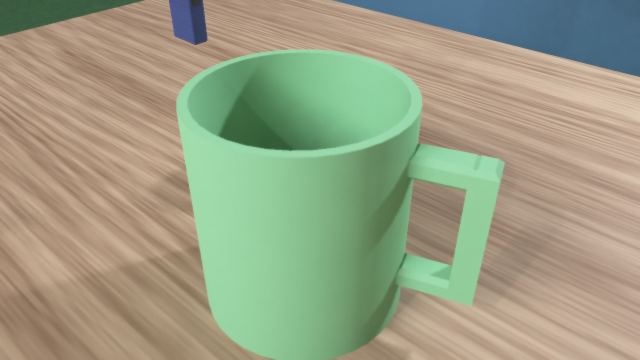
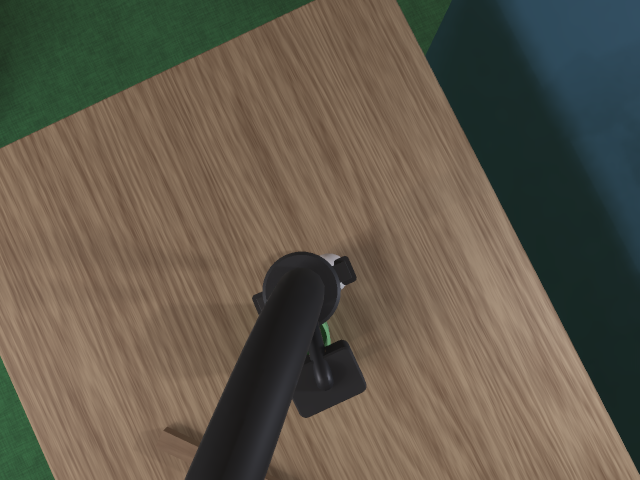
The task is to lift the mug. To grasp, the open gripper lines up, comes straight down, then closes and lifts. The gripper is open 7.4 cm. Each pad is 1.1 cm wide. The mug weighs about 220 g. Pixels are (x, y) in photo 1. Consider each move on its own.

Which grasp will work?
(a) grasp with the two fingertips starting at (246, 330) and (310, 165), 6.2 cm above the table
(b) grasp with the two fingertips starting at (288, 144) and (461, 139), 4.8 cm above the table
(a)

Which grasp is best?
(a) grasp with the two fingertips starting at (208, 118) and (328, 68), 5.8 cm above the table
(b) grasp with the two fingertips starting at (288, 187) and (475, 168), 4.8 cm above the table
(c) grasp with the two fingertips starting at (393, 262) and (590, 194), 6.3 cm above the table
(b)

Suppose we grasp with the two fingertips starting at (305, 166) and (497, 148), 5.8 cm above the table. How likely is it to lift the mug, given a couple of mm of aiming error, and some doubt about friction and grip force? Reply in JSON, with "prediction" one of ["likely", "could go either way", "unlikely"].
{"prediction": "likely"}

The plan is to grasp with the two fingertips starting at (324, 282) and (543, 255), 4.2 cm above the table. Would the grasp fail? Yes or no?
Yes

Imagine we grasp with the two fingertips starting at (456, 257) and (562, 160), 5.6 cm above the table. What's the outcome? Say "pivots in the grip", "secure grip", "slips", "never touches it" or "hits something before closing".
slips
